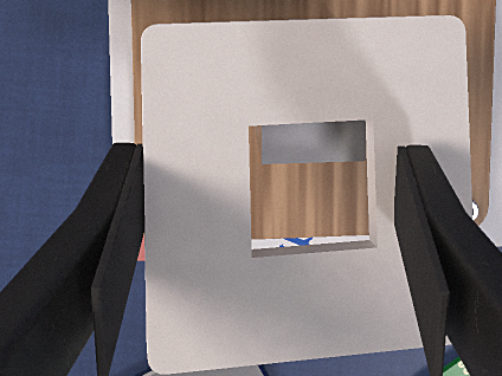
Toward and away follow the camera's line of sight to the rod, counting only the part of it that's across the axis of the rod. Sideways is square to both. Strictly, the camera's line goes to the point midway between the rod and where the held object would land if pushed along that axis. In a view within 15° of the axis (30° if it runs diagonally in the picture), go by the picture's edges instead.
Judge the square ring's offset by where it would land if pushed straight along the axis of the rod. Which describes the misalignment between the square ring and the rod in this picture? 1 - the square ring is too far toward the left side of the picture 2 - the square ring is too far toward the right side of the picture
1

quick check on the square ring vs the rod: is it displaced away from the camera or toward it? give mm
away from the camera, 8 mm

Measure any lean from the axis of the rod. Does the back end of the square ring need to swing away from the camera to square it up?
Yes

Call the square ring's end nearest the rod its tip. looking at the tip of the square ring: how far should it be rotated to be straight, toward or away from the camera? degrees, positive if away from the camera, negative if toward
-7.9°

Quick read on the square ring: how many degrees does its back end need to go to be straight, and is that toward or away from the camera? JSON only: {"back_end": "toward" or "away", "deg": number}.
{"back_end": "away", "deg": 7.9}

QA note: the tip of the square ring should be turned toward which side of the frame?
Right

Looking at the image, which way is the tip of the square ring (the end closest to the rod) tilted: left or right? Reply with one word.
left
